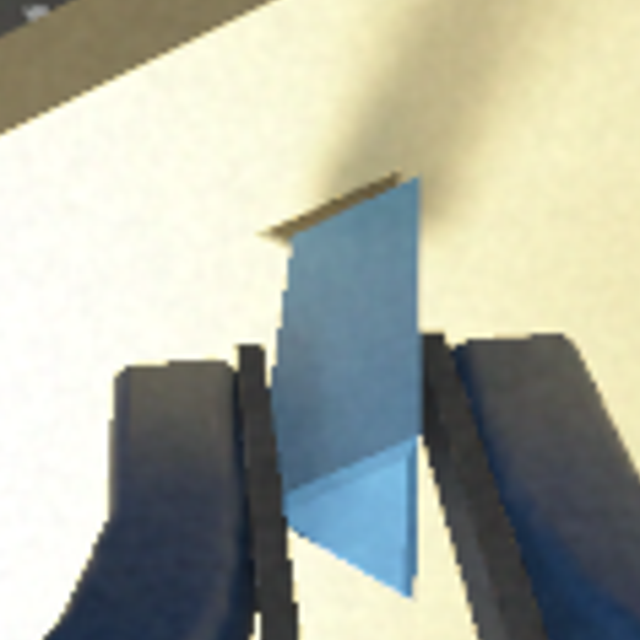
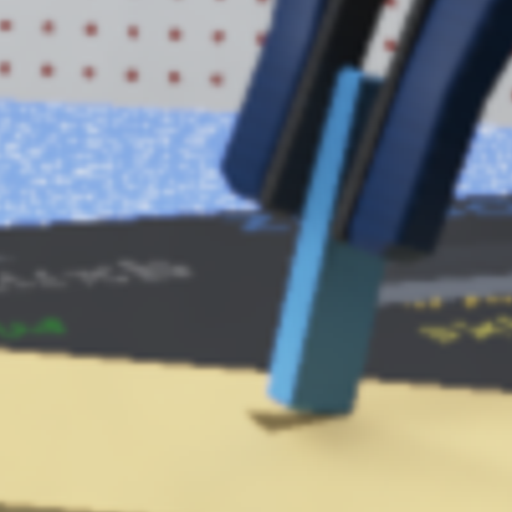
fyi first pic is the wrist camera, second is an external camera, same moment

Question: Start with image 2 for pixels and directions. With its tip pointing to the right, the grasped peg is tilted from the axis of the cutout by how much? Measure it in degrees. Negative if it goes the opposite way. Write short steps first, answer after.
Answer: Tip at (301, 409)
30 mm back along its center line: (364, 119)
If it were straight, that would be at (311, 117)
The difference has a component of 53.0 px to the right
At about 9.78 px/mm, that's 53.0 / 9.78 = 5.4 mm
Its rear end leans asin(5.4 / 30) = 10° that way, so its tip points to the left
So: -10
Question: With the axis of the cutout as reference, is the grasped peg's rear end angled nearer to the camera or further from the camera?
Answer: Further
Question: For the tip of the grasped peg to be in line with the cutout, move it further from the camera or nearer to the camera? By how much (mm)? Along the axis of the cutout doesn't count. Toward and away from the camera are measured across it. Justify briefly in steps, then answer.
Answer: Image 2: tip at (301, 409), cutout at (284, 418)
Image 1: tip at (376, 236), cutout at (354, 237)
Let g be the gap along the axis, d the offset away from image 2's camera, and s the offset to the right in image 2
s ≈ 1.7 mm
In image 2 it looks 0.9 mm out along the axis: 0.97 g + 0.24 d = 0.9
In image 1 it looks 1.4 mm across the axis (right is positive): -0.75 d + 0.66 s = 1.4
Solving: g = 1.0 mm, d = -0.4 mm
So: 0.4 mm further
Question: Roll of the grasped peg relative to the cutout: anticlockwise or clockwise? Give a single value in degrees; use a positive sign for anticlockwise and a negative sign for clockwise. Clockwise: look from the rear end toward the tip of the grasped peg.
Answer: -2
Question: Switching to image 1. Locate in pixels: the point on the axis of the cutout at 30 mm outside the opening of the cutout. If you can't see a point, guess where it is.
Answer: (331, 581)
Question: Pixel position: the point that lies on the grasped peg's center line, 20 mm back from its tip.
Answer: (368, 382)
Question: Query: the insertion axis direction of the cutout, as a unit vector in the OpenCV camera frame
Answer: [0.18, -0.49, 0.85]
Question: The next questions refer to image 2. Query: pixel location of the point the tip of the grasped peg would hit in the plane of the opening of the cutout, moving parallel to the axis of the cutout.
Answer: (301, 419)
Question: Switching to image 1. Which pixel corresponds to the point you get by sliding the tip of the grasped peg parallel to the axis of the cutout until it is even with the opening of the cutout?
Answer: (376, 227)
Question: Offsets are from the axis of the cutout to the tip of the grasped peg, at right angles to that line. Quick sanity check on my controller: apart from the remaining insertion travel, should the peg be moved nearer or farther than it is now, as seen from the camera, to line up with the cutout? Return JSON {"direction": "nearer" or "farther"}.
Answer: {"direction": "farther"}
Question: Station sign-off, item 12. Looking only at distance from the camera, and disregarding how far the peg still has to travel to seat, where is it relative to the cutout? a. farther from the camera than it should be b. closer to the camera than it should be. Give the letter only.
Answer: b
